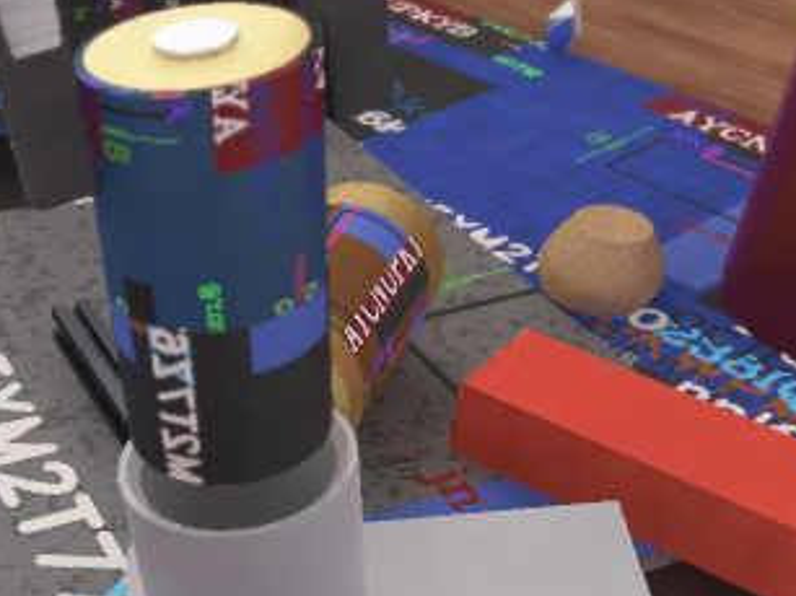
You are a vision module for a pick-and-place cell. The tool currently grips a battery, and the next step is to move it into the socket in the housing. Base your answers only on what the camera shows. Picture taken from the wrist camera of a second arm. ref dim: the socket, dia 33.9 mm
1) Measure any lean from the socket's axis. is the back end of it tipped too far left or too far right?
right
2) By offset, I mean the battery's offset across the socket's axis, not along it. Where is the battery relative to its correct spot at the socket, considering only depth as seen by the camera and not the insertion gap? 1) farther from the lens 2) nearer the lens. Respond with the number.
2
